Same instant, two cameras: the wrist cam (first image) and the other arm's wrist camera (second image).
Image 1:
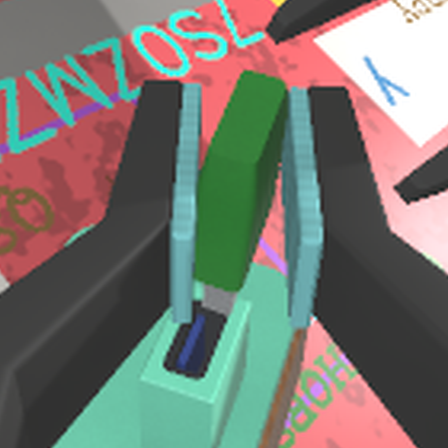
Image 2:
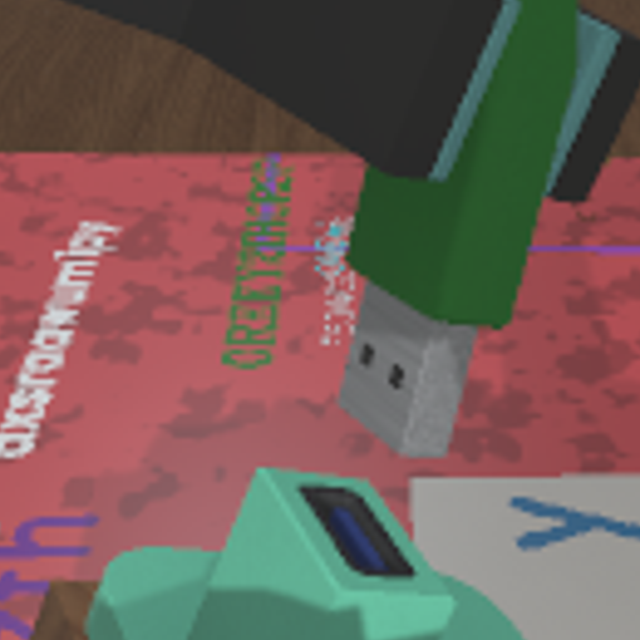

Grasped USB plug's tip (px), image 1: (228, 277)
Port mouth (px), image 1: (197, 337)
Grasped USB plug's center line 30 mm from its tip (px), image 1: (243, 161)
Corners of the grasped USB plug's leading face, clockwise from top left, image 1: (226, 241), (253, 250), (229, 317), (201, 307)
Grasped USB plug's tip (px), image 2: (389, 431)
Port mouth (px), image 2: (355, 530)
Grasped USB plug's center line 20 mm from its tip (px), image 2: (445, 202)
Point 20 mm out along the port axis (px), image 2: (440, 338)
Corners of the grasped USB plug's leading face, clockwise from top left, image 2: (334, 404), (379, 407), (446, 459), (399, 457)
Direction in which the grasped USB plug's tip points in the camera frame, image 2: [-0.25, 0.94, 0.22]
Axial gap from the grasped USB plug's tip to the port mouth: 12.2 mm
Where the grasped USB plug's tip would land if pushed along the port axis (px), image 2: (336, 549)
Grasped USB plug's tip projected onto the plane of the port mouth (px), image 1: (225, 326)
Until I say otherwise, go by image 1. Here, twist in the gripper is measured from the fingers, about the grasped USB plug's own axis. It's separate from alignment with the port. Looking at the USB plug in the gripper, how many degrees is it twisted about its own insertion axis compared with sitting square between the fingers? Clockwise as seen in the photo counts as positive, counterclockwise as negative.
17°
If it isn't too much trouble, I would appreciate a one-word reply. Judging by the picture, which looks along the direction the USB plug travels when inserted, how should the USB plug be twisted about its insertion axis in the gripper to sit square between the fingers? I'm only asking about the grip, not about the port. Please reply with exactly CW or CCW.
CCW
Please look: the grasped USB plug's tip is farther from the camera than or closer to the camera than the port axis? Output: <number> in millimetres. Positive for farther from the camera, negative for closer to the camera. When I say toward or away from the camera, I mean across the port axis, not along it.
2.4
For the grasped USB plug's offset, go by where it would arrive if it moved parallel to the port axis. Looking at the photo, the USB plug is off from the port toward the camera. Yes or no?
No
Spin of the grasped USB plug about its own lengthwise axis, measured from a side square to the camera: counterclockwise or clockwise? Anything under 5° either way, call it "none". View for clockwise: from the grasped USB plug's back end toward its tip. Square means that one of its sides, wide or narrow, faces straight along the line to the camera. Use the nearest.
Clockwise
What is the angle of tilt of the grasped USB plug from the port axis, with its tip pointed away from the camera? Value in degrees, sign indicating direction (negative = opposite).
11
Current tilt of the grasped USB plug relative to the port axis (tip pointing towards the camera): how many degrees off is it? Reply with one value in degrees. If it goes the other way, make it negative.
-11
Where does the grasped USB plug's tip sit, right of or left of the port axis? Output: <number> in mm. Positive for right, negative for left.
4.4
